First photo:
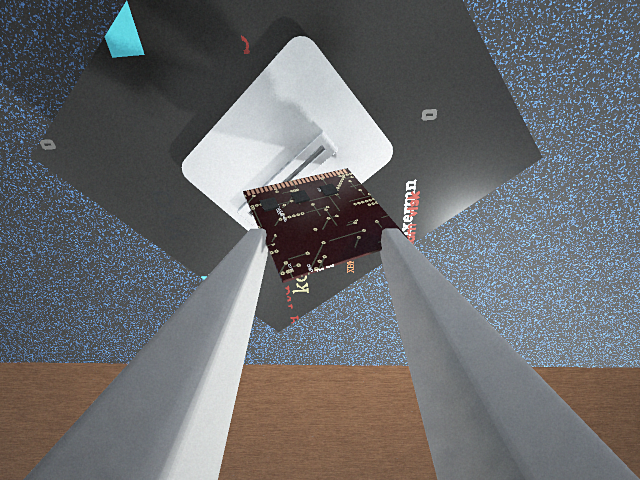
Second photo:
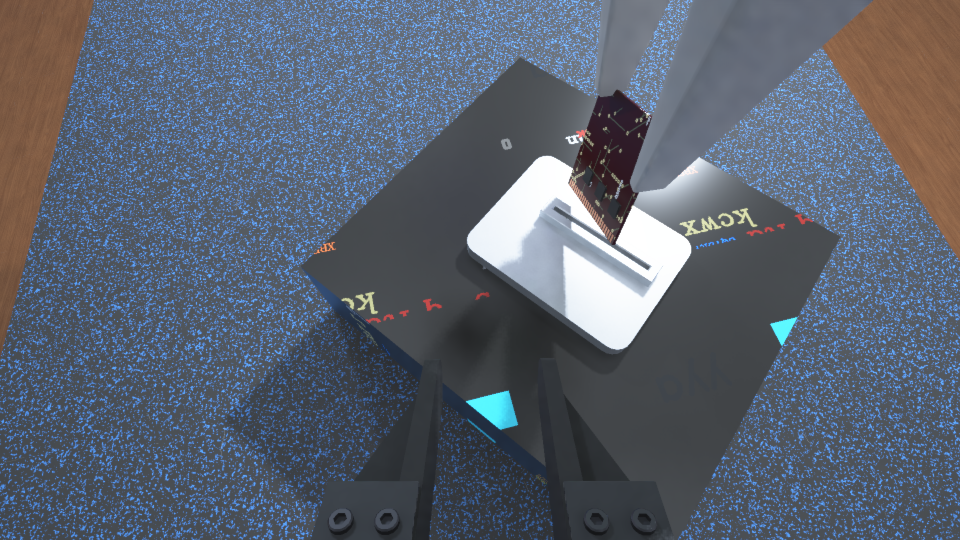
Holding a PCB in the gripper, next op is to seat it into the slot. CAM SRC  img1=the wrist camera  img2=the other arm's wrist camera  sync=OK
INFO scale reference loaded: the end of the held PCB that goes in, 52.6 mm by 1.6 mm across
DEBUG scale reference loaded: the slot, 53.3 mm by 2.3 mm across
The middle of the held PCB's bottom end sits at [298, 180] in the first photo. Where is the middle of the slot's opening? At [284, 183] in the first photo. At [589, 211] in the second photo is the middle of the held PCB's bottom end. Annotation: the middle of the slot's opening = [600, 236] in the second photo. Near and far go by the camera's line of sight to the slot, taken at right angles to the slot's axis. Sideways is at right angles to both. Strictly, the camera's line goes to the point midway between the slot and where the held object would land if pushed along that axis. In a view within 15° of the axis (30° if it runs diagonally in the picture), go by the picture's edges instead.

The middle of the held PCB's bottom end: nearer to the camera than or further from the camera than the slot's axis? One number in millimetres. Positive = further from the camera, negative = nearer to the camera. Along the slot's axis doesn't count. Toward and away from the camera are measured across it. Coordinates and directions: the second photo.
3

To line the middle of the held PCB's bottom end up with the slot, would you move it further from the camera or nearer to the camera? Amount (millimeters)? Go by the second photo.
nearer, 3 mm
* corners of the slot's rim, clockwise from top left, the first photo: [248, 212], [321, 146], [324, 149], [251, 215]

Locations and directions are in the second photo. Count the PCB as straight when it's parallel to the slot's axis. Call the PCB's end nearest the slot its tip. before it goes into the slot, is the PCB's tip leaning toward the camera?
yes

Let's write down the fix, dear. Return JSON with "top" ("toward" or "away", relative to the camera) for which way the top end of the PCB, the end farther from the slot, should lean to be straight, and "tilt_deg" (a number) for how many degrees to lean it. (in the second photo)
{"top": "toward", "tilt_deg": 30}
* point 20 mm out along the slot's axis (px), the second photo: [611, 214]
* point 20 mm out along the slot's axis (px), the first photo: [280, 199]
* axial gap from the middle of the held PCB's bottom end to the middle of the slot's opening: 11 mm
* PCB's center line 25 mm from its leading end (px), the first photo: [320, 213]
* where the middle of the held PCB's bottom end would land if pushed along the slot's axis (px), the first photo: [299, 172]
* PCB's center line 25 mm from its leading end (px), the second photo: [608, 162]

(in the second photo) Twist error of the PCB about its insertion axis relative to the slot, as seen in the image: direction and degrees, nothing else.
clockwise 42°

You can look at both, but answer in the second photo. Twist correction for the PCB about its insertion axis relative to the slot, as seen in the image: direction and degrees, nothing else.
counterclockwise 42°
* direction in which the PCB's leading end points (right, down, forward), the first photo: [-0.42, -0.69, 0.59]

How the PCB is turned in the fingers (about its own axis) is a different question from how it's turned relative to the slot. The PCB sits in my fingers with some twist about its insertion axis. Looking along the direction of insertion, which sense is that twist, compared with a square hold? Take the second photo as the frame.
Clockwise

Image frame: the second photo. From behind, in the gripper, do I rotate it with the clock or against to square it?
against
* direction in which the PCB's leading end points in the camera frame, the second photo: [-0.20, 0.78, 0.59]
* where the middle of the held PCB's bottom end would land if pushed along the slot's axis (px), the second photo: [584, 224]
